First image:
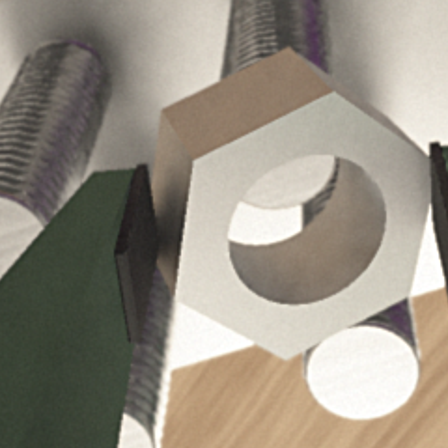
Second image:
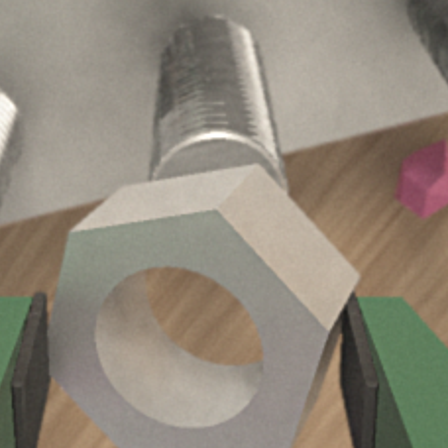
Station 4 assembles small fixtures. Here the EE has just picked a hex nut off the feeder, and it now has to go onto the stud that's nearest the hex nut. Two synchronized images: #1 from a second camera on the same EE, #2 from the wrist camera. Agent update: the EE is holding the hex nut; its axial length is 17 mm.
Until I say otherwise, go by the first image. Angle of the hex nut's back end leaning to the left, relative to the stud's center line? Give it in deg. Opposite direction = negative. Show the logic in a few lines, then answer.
Leading end at [267, 175]
10 mm back along its center line: [290, 207]
If it were straight, that would be at [266, 210]
The difference has a component of 24.8 px to the right
At about 7.78 px/mm, that's 24.8 / 7.78 = 3.2 mm
Its back end leans asin(3.2 / 10) = 19° that way, so its leading end points to the left
=> -19

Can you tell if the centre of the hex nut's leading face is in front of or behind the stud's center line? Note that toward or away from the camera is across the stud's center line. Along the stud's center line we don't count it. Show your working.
The first image: leading end at [267, 175], stud at [274, 155]
The second image: leading end at [221, 292], stud at [217, 199]
Let g be the gap along the axis, d the offset away from the first image's camera, and s the offset to the right in the first image
s ≈ -0.9 mm
In the first image it looks 2.8 mm out along the axis: 0.42 g + 0.91 d + 0.01 s = 2.8
In the second image it looks 11.9 mm out along the axis: 0.36 g - 0.92 d - 0.16 s = 11.9
Solving: g = 18.6 mm, d = -5.5 mm
=> in front

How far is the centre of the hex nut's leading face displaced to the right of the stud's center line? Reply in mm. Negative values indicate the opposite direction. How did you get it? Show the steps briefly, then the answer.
Leading end at [267, 175], stud at [274, 155]
Gap along the axis ≈ 18.5 mm
Pushed straight on, it lands at [269, 121]
Its miss has a component of 6.1 px to the left
Scale that way ≈ 6.66 px/mm
Offset = 6.1 / 6.66 = 0.9 mm
=> -0.9
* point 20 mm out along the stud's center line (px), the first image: [272, 217]
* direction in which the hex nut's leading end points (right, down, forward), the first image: [-0.32, -0.39, 0.87]
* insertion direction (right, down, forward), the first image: [0.00, -0.42, 0.91]
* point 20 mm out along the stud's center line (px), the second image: [220, 257]
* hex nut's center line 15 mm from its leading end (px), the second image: [183, 341]
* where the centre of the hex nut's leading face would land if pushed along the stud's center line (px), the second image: [219, 237]
